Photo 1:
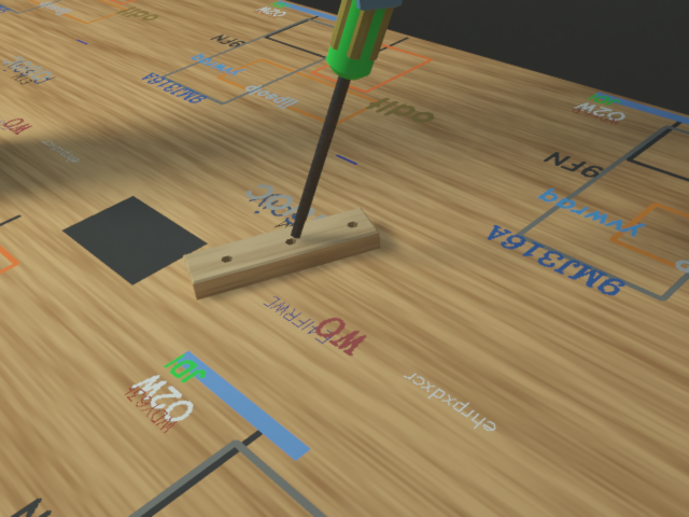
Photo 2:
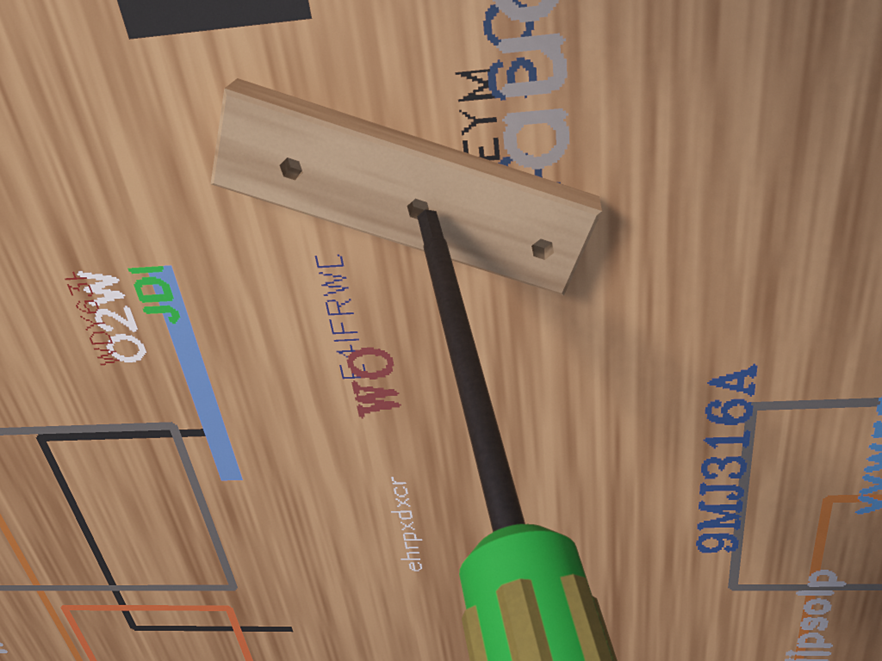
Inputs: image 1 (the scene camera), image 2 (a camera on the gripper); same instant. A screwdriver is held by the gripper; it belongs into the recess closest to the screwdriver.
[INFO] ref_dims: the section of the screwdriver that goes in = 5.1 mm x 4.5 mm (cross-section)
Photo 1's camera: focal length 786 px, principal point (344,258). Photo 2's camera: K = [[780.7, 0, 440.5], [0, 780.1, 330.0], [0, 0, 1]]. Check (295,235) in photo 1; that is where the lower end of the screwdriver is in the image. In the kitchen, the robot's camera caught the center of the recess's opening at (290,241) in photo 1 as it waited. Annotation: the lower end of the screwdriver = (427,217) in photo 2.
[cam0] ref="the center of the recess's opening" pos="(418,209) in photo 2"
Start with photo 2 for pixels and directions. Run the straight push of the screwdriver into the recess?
Not yet. Tilt the screwdriver's back end 19 degrees left and 9 degrees towards the camera, pivoting on its tip. Shift the screwdriver 2 mm left. Then slide it straight in.
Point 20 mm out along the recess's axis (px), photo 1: (285,203)
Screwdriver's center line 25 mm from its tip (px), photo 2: (447,293)
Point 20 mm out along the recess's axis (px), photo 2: (406,248)
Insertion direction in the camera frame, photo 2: [0.10, -0.52, 0.85]
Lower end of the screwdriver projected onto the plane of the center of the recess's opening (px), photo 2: (429,212)
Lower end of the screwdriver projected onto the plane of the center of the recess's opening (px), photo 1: (296,240)
